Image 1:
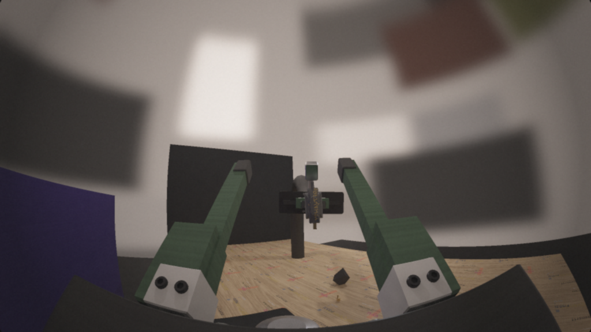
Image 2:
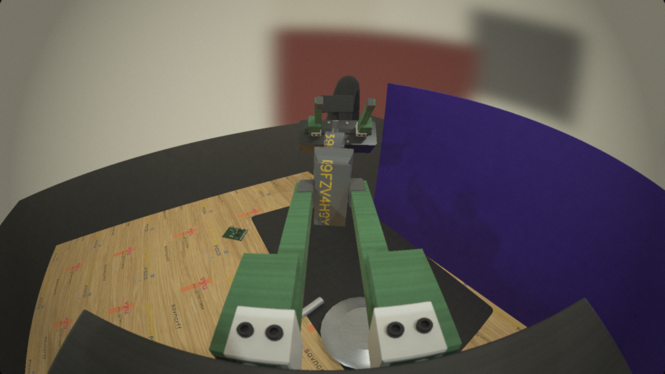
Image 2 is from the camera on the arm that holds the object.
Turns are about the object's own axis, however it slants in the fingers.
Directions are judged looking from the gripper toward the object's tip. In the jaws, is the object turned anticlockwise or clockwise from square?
clockwise
